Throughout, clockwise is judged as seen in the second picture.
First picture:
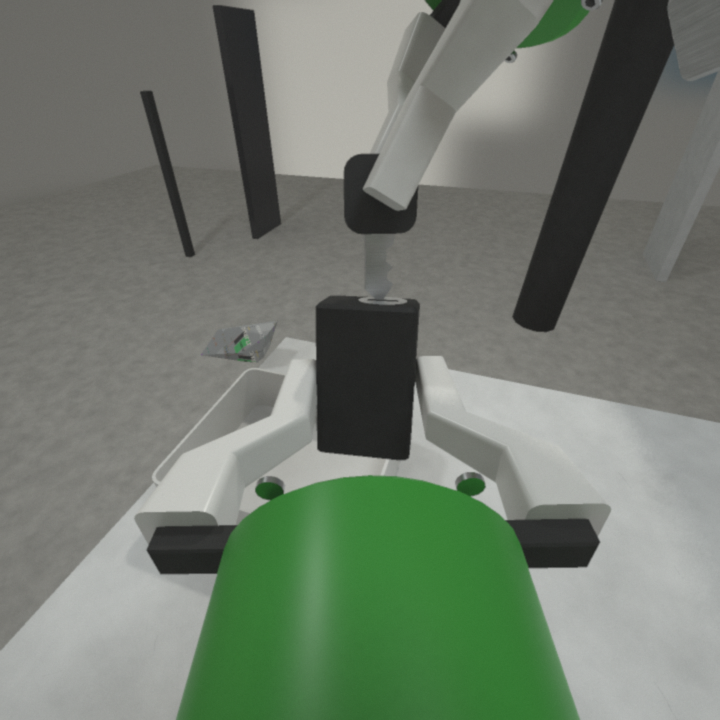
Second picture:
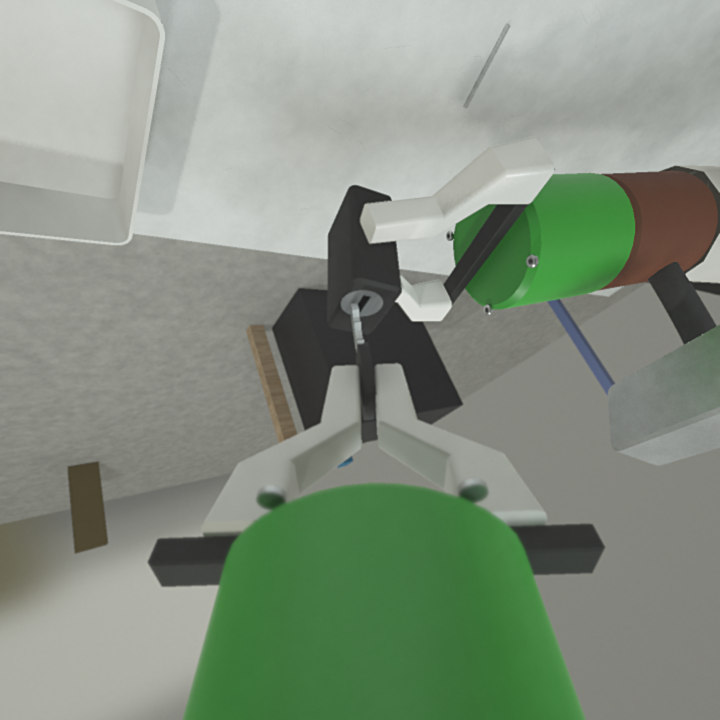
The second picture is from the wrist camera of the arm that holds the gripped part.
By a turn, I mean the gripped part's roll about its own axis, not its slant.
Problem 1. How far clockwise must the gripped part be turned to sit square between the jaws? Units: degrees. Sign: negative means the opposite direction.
-4.2

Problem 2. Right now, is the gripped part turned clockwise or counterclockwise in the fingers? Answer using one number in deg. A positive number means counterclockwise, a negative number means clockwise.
-4.2
